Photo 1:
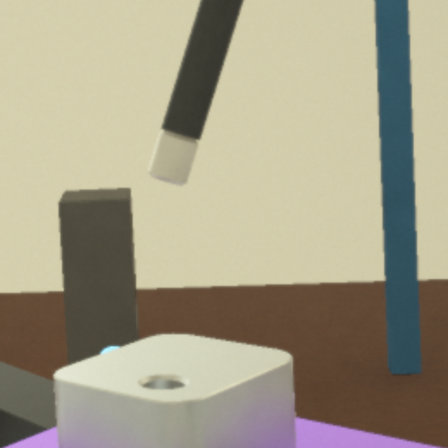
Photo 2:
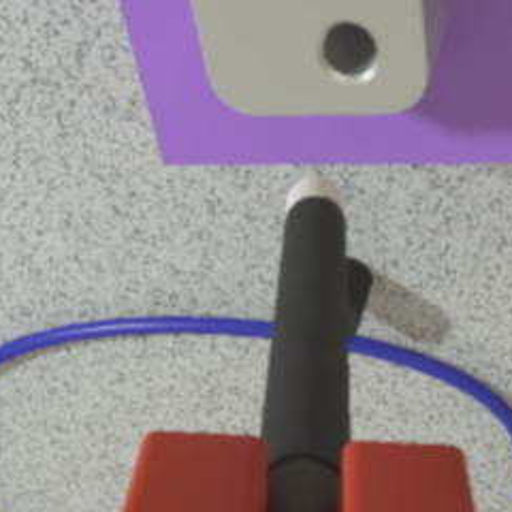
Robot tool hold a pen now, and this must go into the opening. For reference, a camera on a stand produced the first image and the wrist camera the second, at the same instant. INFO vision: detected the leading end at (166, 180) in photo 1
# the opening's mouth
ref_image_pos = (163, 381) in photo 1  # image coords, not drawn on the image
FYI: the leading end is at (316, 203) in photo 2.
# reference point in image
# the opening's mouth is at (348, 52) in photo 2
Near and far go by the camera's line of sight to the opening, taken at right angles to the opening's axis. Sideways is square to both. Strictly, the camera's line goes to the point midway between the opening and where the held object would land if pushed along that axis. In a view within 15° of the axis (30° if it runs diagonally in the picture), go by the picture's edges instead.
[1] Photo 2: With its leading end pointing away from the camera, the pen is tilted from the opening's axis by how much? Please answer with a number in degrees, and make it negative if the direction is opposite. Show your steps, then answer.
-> Leading end at (316, 203)
50 mm back along its center line: (311, 317)
If it were straight, that would be at (239, 401)
The difference has a component of 89.3 px closer to the camera
At about 5.35 px/mm, that's 89.3 / 5.35 = 16.7 mm
Its rear end leans asin(16.7 / 50) = 20° that way, so its leading end points farther from the camera
So: 20
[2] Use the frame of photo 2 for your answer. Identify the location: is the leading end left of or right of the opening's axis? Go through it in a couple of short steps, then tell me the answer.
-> Leading end at (316, 203), opening at (348, 52)
Gap along the axis ≈ 51.7 mm
Pushed straight in, it lands at (373, 56)
Its miss has a component of 24.3 px right
Scale that way ≈ 5.13 px/mm
Offset = 24.3 / 5.13 = 4.7 mm
So: right
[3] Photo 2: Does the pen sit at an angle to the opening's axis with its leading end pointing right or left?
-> left
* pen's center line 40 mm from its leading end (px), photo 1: (214, 24)
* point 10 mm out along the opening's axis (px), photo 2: (338, 77)
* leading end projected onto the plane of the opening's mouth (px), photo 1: (177, 386)
